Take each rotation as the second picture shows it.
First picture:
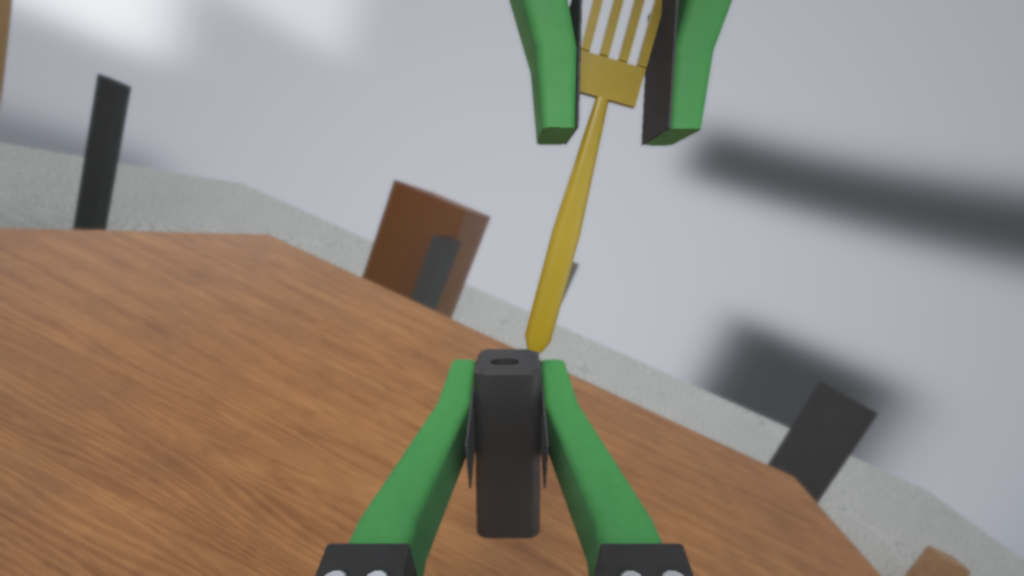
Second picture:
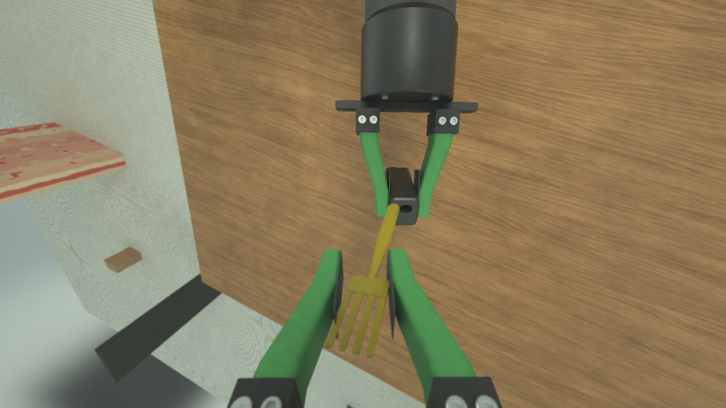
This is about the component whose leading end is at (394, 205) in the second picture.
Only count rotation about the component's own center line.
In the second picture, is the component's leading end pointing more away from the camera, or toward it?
away
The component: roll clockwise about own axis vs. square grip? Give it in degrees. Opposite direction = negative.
0
